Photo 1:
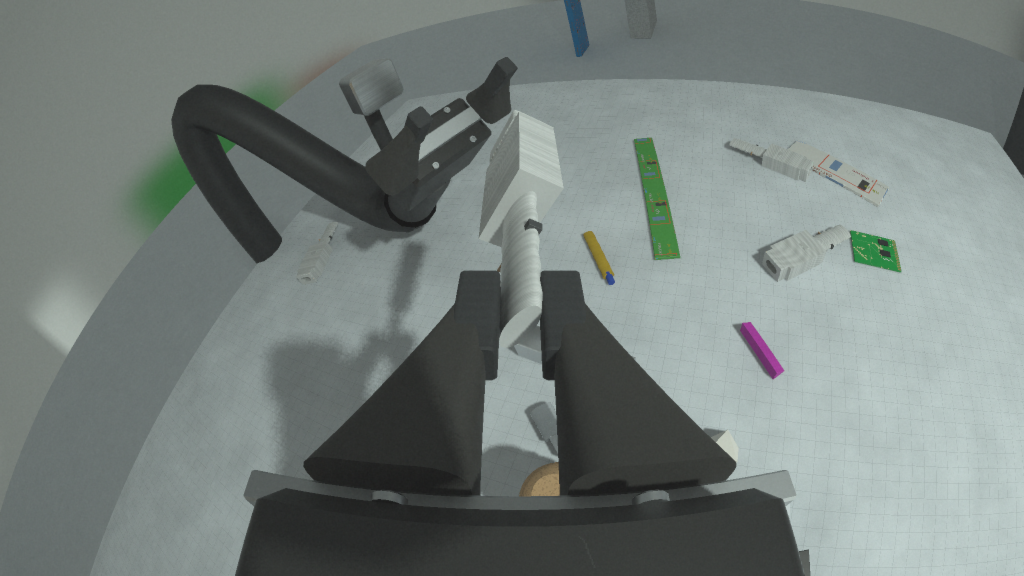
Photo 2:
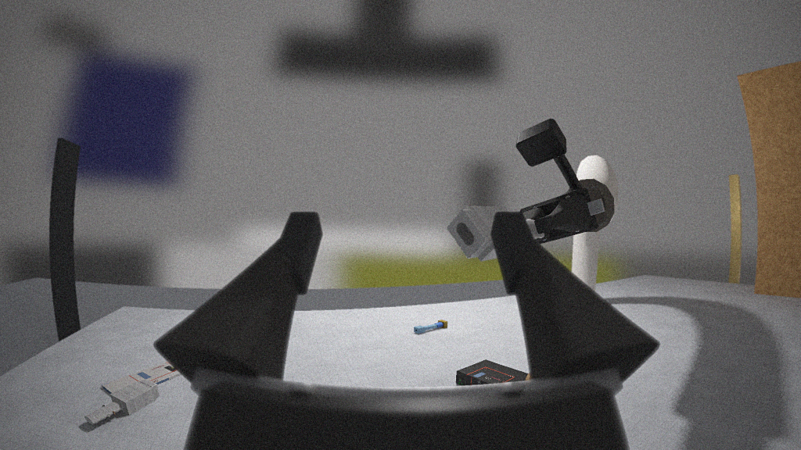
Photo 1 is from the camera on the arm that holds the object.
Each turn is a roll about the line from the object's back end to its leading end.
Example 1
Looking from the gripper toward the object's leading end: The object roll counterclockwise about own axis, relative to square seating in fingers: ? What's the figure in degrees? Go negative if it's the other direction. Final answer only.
-27

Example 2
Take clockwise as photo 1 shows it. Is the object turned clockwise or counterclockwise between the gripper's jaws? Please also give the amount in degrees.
clockwise, 27°

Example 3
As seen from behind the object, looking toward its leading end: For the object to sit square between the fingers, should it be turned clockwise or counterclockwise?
counterclockwise

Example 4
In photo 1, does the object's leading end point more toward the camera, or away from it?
away

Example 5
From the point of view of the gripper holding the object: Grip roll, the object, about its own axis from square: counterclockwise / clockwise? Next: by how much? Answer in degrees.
clockwise, 27°
